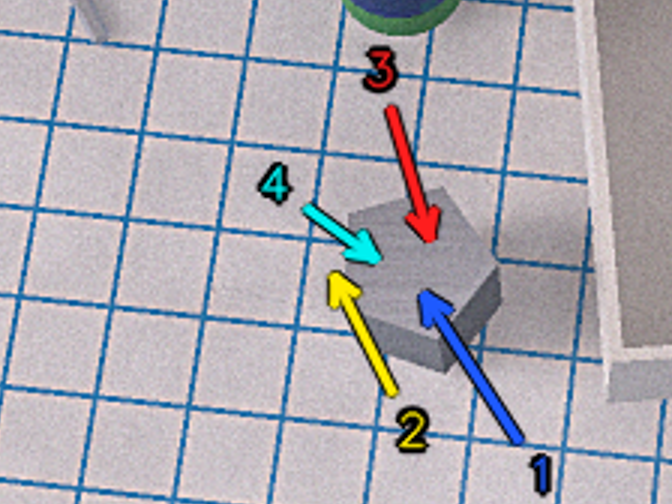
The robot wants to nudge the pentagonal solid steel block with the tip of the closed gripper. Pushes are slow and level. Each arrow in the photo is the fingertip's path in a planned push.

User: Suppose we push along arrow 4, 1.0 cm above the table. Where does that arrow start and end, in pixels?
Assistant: From (308, 209) to (374, 258)

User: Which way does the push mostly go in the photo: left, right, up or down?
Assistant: right

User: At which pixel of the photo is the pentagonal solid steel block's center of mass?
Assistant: (419, 282)

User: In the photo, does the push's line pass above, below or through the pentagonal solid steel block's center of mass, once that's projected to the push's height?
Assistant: Through it

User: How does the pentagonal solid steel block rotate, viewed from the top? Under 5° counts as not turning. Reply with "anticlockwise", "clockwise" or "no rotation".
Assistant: no rotation
